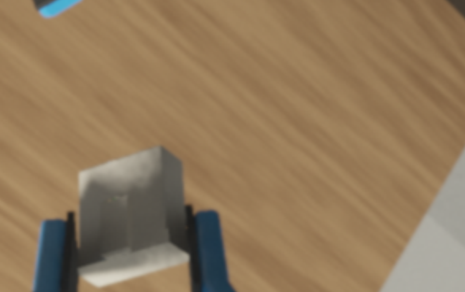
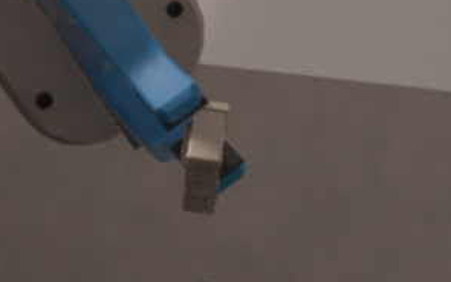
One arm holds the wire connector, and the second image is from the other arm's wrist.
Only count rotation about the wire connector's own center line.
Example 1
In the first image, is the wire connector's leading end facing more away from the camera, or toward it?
Away
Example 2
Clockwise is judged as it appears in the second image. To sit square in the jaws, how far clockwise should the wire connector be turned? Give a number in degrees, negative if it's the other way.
-30
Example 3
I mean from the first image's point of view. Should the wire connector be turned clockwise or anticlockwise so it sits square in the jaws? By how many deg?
Clockwise, 30 degrees
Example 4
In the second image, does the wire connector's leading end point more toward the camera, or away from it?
Toward
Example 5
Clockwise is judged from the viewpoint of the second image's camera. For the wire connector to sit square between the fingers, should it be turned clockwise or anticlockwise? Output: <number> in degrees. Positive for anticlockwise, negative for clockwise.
30
